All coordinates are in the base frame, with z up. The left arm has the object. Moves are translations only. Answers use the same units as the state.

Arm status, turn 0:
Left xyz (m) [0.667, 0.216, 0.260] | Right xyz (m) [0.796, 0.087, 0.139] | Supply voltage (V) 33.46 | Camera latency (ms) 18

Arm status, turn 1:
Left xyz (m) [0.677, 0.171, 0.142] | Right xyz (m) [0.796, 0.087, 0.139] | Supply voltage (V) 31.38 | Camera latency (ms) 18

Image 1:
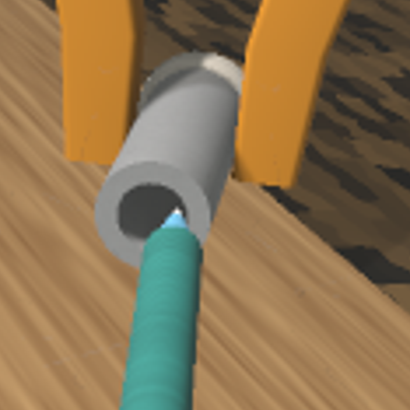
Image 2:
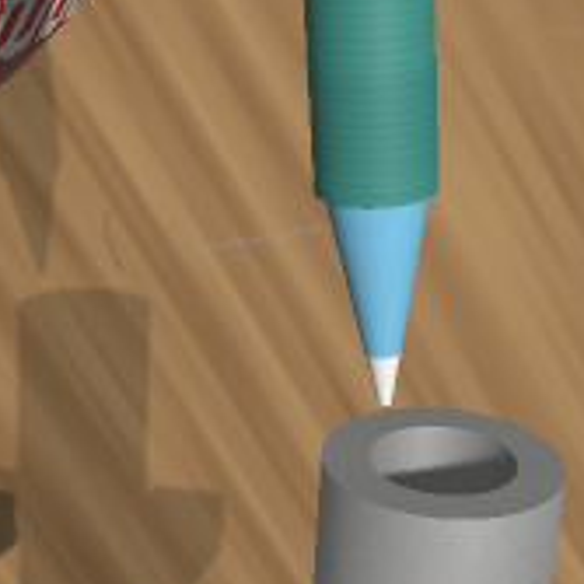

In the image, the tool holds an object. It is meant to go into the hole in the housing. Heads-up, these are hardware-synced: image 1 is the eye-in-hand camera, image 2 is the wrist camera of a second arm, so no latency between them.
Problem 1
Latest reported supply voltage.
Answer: 31.38 V
